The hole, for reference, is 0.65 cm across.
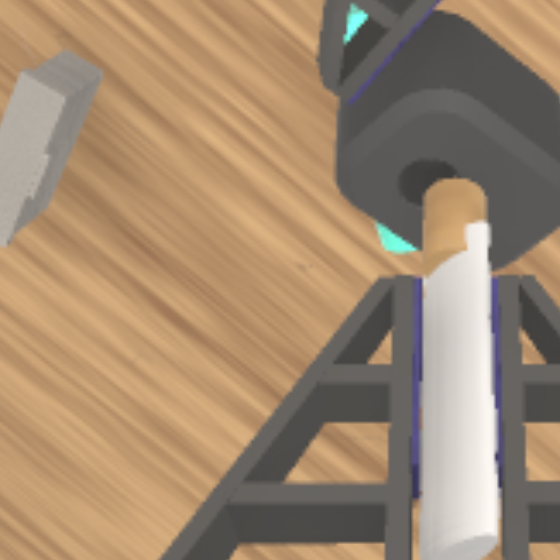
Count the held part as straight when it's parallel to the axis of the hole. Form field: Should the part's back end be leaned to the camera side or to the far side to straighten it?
The back end should be leaned 5° to the camera side.
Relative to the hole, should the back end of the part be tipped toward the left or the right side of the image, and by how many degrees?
Toward the right side, 2 degrees
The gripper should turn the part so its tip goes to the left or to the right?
So the tip goes to the left.
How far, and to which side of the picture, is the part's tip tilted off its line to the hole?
2° to the right
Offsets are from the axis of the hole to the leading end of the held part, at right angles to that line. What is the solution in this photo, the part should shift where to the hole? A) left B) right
A
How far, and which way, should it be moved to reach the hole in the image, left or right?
2.6 mm left
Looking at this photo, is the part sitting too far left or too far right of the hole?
It's sitting too far right.
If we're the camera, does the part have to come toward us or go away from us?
away from us
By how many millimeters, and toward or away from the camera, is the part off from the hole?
1.2 mm toward the camera.
